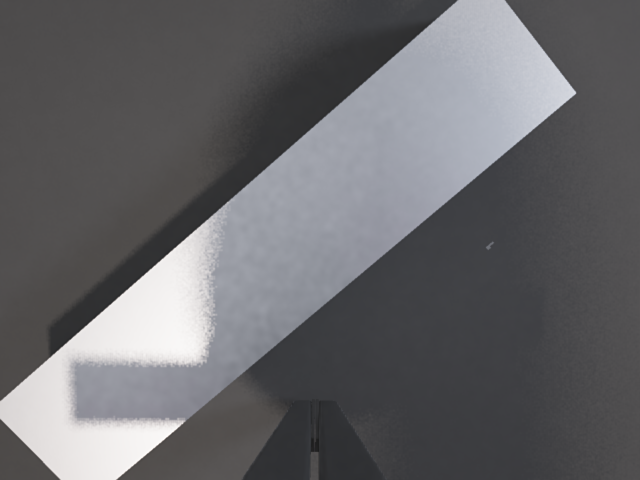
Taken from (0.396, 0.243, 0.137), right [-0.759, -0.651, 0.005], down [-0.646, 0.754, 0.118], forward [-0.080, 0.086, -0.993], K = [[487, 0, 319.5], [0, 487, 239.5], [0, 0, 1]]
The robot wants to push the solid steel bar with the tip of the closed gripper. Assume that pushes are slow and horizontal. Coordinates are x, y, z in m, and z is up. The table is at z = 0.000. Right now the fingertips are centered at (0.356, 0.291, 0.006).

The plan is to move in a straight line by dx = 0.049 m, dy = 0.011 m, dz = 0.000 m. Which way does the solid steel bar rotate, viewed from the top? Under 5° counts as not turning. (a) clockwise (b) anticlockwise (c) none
a

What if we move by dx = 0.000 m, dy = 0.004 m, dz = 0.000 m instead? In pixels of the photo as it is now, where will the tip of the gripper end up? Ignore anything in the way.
(304, 417)

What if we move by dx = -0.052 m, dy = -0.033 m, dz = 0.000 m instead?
(529, 436)

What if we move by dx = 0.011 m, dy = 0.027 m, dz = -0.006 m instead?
(229, 439)
